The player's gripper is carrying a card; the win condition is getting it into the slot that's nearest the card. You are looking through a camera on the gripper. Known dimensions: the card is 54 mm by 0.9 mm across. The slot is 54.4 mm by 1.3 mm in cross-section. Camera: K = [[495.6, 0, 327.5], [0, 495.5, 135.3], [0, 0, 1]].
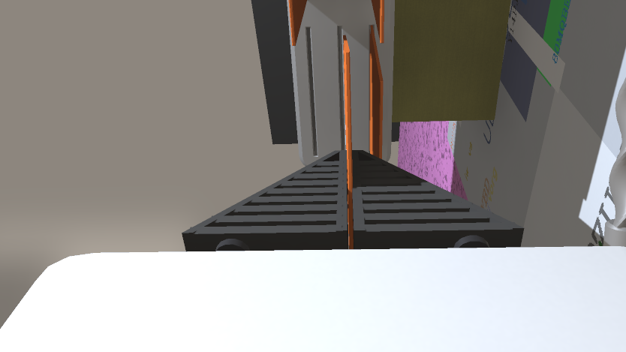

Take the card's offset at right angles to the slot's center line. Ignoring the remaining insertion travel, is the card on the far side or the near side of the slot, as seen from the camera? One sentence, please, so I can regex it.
It is on the near side.
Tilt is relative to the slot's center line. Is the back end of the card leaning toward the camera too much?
Yes
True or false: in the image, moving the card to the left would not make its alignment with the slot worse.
True
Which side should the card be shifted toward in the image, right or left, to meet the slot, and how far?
Left, 2 mm
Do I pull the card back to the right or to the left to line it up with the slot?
left
